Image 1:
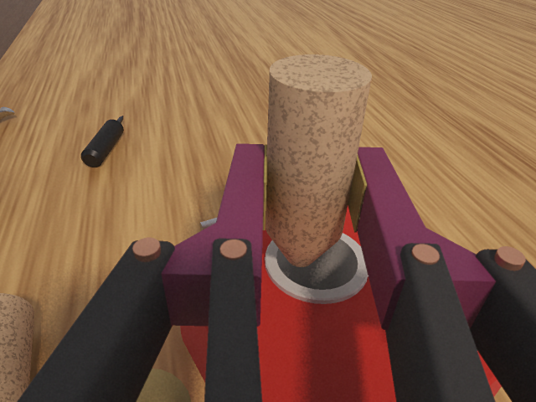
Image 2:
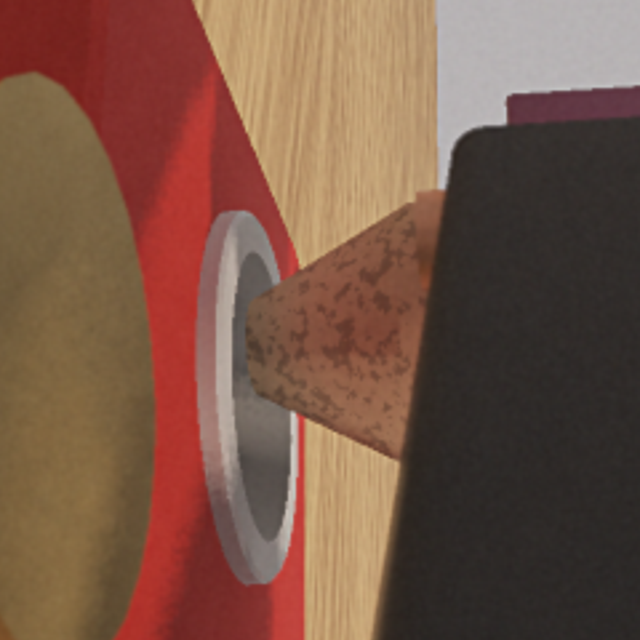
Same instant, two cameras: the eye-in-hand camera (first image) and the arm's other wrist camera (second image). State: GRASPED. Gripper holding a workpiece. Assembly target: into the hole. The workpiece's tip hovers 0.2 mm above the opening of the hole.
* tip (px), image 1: (300, 257)
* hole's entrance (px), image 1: (316, 258)
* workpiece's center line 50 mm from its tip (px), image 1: (316, 104)
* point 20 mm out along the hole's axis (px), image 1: (324, 206)
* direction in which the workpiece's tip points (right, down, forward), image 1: [-0.03, 0.79, 0.61]
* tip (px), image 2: (256, 347)
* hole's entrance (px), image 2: (264, 396)
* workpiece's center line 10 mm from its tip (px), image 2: (376, 341)
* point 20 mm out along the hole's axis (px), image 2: (497, 383)
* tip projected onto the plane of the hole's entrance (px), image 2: (254, 347)
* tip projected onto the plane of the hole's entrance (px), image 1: (300, 257)
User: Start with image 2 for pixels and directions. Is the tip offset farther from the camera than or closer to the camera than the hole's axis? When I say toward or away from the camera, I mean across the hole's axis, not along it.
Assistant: closer
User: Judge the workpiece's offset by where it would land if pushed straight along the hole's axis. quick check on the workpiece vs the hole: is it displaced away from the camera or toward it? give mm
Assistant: toward the camera, 3 mm
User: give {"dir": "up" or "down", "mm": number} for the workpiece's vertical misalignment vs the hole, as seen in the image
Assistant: {"dir": "up", "mm": 4}
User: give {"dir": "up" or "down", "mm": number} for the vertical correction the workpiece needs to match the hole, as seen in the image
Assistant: {"dir": "down", "mm": 4}
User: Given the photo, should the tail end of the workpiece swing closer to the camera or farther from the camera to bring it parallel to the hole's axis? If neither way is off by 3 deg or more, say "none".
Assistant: none
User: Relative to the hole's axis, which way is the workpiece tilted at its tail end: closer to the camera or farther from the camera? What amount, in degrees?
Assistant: closer, 0.9 deg
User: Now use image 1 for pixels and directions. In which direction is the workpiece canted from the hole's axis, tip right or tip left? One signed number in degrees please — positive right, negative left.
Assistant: 0.2
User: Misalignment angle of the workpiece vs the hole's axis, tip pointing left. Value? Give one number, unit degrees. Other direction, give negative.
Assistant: -0.2
